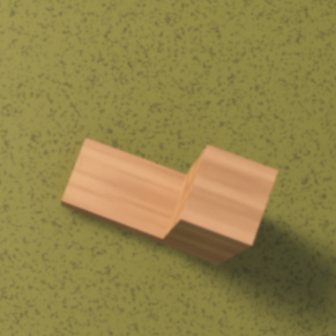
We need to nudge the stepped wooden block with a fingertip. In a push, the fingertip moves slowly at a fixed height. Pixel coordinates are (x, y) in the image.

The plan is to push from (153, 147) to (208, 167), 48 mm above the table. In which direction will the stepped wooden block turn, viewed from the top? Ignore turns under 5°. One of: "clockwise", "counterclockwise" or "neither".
clockwise
